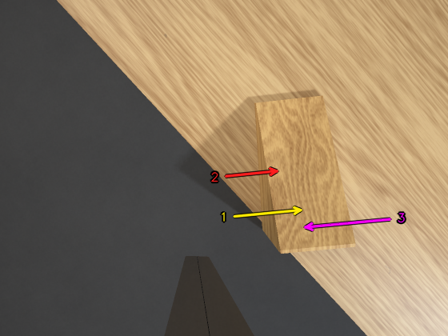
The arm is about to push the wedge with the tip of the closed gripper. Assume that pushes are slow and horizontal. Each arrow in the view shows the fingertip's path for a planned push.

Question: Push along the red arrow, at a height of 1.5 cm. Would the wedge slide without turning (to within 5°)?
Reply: No

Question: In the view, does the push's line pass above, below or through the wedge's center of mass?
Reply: Above it

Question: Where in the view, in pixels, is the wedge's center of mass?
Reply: [298, 187]

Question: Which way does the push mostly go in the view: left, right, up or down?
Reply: right

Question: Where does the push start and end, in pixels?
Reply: From [226, 176] to [276, 171]
